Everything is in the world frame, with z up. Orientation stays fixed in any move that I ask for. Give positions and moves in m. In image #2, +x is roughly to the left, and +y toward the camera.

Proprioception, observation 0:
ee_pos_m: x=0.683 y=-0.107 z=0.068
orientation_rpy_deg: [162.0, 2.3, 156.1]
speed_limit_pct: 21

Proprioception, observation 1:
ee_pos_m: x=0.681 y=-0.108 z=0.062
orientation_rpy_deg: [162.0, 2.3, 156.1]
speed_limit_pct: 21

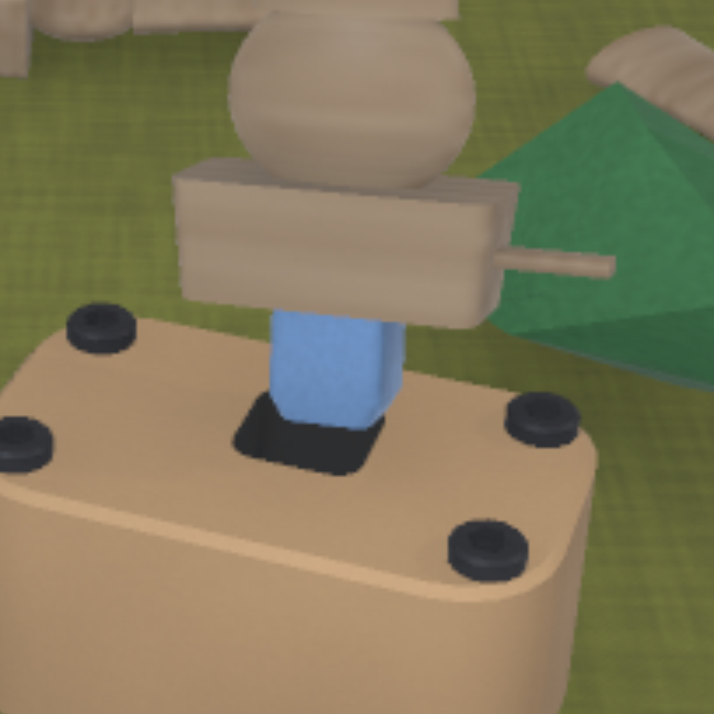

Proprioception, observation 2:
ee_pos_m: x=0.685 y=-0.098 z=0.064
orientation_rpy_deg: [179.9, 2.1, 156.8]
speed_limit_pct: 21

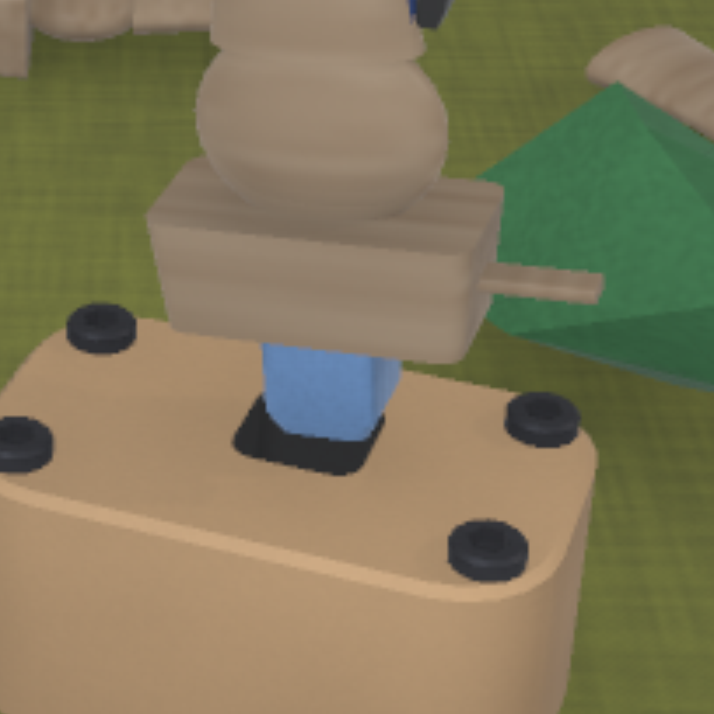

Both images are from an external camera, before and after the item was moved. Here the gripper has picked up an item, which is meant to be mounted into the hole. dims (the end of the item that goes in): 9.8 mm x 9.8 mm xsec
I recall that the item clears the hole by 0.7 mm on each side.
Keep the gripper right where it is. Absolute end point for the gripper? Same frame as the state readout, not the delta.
x=0.685 y=-0.098 z=0.064

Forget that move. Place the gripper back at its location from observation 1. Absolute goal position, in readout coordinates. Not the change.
x=0.681 y=-0.108 z=0.062
